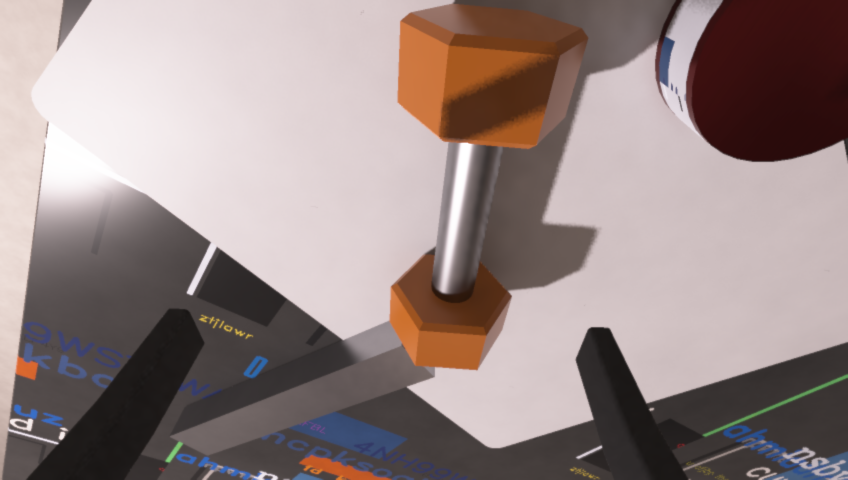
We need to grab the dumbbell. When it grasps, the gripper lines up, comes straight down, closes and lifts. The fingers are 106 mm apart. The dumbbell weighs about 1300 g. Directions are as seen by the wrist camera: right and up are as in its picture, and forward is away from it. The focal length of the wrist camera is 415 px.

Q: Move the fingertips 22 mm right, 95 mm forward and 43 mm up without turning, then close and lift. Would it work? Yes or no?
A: Yes

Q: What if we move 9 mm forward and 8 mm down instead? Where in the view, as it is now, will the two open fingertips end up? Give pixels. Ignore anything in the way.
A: [213, 349] and [570, 365]

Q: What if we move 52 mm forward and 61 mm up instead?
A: [267, 148] and [532, 158]

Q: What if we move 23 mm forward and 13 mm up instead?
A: [235, 274] and [554, 287]

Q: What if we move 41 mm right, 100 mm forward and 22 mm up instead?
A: [382, 244] and [587, 253]

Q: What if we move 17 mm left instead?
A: [137, 328] and [520, 344]
